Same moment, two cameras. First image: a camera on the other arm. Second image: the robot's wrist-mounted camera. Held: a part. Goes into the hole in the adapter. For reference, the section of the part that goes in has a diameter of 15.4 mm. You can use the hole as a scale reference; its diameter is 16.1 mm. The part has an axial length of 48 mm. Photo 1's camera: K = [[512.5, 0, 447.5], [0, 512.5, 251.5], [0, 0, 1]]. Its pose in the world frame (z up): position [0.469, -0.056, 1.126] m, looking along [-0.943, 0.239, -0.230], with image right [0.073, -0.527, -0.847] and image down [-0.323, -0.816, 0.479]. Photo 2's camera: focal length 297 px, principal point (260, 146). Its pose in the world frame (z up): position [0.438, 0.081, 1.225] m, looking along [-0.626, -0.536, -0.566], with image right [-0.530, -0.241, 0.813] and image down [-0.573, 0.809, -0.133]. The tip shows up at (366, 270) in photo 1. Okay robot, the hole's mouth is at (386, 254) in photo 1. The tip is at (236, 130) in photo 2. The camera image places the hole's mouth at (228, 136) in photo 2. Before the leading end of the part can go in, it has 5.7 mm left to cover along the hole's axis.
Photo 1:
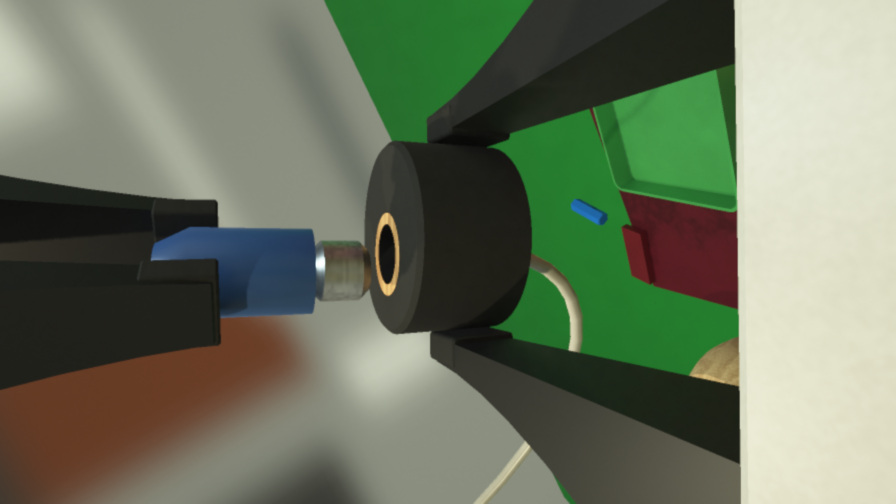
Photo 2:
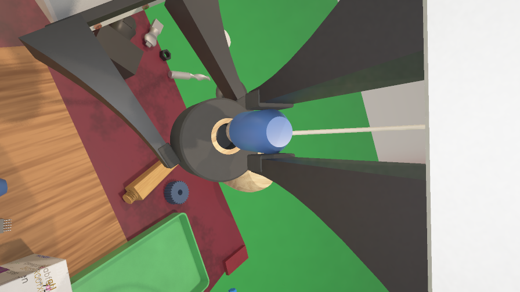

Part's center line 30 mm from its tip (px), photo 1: (242, 272)
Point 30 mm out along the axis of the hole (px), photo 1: (267, 256)
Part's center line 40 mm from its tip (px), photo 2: (270, 131)
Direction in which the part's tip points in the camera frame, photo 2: [-0.47, -0.05, 0.88]
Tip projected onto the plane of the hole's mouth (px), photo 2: (233, 131)
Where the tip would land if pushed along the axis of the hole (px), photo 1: (388, 269)
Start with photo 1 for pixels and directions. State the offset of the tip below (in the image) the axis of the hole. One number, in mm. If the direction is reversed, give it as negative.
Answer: 4
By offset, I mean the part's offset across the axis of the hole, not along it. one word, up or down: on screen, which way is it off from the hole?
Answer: down
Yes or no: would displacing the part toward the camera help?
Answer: No
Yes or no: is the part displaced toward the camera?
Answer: Yes
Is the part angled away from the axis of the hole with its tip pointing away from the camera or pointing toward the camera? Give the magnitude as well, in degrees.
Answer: Toward, 2°
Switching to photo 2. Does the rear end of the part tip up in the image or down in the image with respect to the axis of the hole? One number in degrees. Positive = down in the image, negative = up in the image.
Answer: 2
